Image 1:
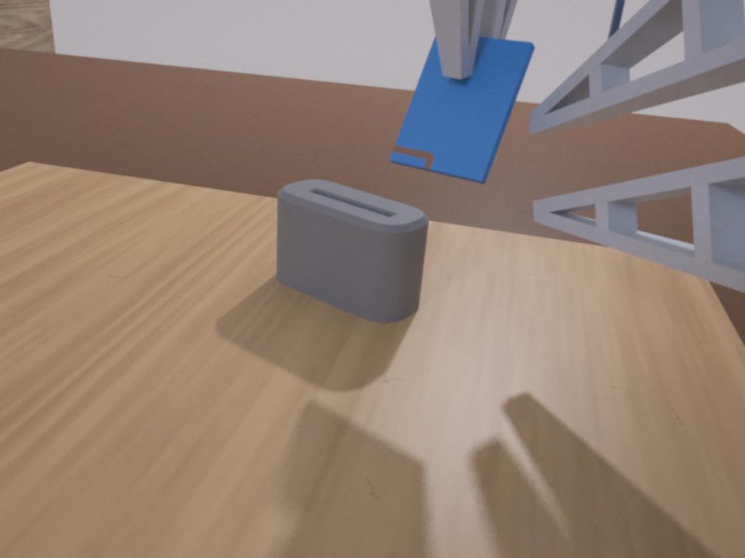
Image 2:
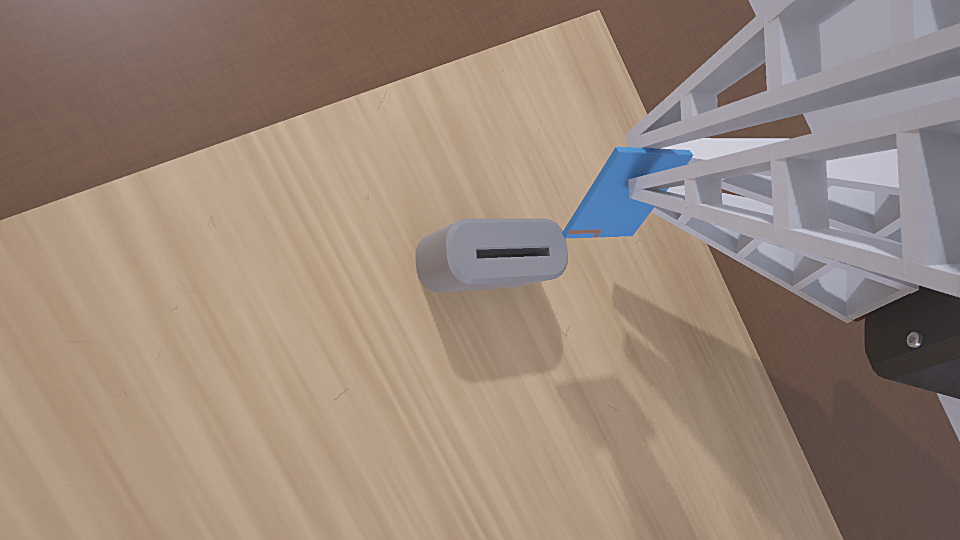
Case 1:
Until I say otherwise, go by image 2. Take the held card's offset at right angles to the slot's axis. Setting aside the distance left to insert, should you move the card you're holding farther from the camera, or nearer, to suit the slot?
Nearer
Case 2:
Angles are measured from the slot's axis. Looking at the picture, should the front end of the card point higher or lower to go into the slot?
higher
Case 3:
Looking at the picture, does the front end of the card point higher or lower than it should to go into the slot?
lower
